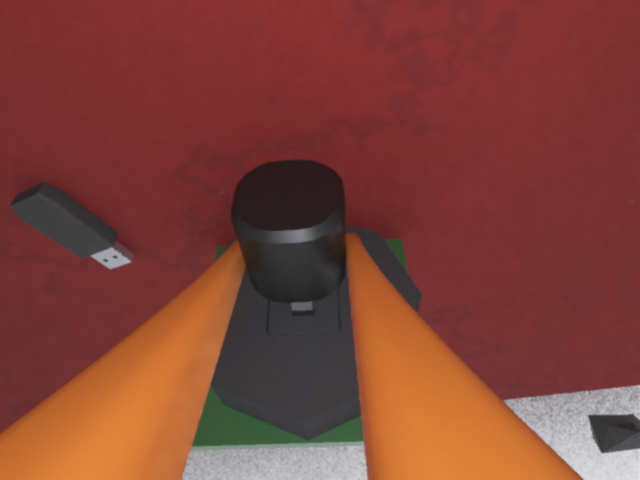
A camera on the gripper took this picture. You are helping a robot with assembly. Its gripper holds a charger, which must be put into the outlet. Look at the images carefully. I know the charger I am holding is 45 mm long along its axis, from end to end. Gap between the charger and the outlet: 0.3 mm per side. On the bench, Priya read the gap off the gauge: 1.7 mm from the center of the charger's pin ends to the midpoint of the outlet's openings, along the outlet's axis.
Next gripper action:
It's lined up and straight, so slide it straight in.
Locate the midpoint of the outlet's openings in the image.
(303, 295)
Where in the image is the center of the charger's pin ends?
(302, 292)
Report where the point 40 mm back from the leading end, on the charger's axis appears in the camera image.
(289, 206)
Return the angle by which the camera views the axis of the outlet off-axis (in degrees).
32.4 degrees
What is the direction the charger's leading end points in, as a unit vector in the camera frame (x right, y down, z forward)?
[0.05, 0.64, 0.77]
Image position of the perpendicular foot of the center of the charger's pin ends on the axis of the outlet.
(303, 292)
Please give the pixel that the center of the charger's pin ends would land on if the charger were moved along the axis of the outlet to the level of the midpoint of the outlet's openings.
(303, 294)
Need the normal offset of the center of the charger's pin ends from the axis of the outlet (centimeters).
0.02 cm
